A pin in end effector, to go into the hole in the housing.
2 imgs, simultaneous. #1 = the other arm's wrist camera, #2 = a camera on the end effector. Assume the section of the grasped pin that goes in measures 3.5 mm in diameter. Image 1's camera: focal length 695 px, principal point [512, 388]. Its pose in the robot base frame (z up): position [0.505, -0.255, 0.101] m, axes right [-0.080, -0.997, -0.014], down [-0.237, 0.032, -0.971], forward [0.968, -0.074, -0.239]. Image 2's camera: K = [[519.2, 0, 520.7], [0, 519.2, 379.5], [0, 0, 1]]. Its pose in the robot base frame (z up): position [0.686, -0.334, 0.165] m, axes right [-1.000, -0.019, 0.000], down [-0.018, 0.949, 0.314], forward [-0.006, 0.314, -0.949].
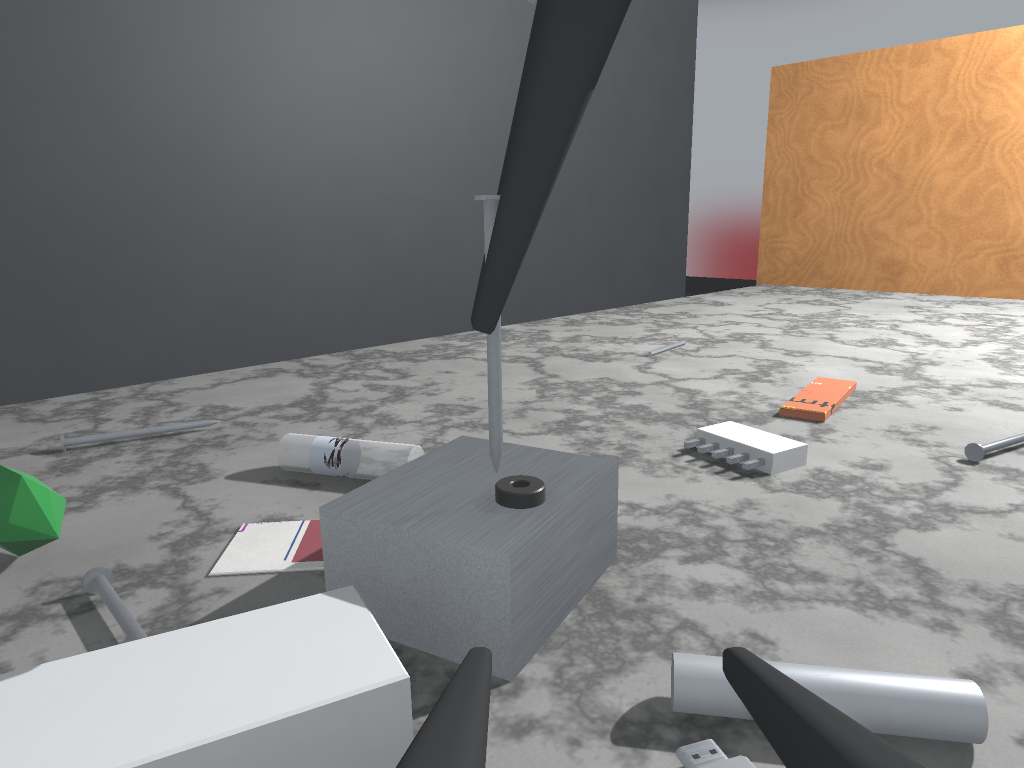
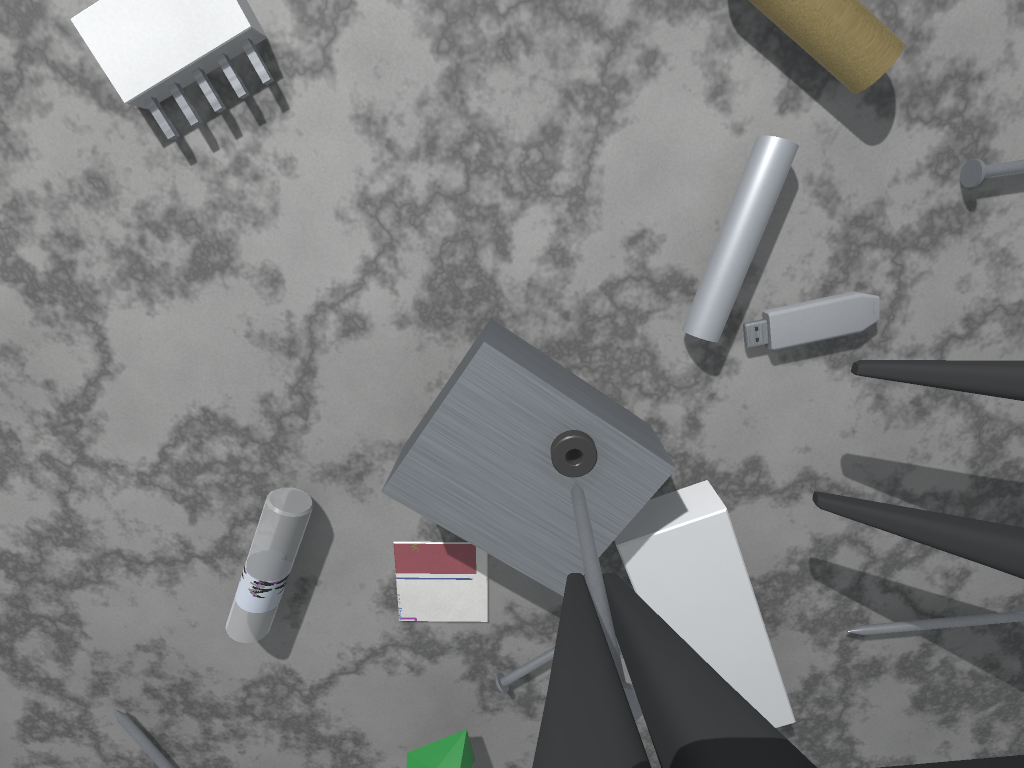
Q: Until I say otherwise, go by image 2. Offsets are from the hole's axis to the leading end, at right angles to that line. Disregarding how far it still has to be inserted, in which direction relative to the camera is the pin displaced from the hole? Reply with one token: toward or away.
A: away
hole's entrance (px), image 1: [520, 483]
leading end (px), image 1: [496, 473]
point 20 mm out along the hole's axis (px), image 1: [519, 408]
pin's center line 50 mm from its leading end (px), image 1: [492, 273]
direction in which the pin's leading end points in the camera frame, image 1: [0.01, 0.97, 0.24]
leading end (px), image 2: [575, 482]
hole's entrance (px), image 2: [574, 457]
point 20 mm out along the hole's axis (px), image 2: [582, 495]
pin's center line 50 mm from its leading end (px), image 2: [602, 619]
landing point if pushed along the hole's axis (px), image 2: [574, 476]
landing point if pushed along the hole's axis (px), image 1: [496, 484]
